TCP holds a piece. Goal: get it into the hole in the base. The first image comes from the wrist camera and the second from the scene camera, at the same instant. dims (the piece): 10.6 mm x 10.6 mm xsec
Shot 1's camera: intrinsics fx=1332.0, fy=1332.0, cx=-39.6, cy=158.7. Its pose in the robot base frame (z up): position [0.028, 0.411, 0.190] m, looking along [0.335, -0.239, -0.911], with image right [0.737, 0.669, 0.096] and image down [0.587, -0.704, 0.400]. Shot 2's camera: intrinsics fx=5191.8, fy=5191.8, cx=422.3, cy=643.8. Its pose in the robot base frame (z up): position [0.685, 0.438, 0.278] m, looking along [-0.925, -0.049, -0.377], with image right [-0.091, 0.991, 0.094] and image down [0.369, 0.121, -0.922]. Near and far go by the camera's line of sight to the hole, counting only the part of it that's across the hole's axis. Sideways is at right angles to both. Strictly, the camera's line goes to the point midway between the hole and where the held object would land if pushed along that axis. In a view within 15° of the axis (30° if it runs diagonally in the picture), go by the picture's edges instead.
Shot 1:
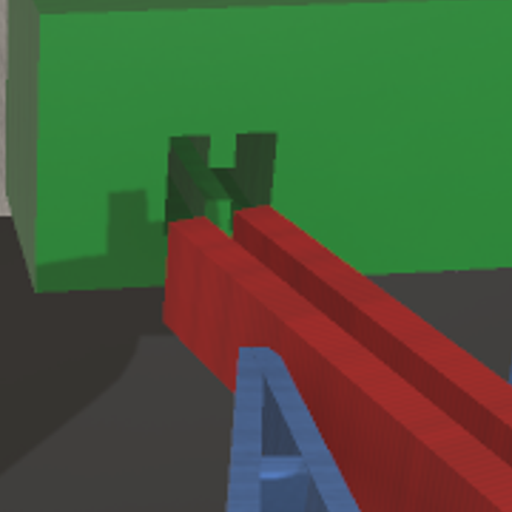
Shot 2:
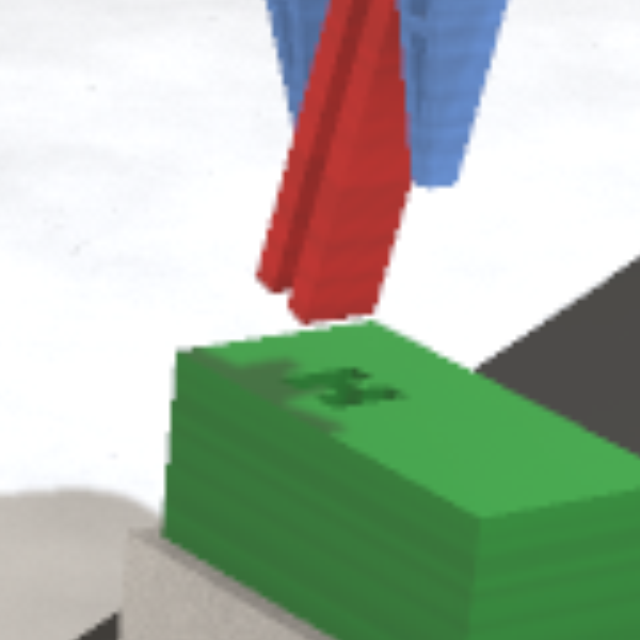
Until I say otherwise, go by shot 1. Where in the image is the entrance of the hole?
[219, 184]
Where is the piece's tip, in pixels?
[211, 260]
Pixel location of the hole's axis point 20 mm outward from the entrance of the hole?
[281, 278]
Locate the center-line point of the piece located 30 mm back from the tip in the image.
[411, 433]
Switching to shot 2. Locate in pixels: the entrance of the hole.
[343, 387]
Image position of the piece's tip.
[313, 299]
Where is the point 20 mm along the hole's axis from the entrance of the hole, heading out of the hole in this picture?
[358, 230]
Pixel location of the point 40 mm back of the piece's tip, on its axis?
[394, 11]
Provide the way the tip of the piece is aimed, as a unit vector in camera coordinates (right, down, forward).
[-0.24, 0.80, 0.55]
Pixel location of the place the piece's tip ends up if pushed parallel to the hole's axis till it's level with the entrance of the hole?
[306, 381]
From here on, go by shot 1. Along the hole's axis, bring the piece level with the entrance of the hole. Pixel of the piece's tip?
[184, 212]
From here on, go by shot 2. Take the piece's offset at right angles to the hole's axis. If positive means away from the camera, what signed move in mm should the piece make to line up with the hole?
-1 mm
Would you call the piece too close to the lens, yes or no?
No
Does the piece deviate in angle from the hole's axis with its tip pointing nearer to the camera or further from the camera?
further
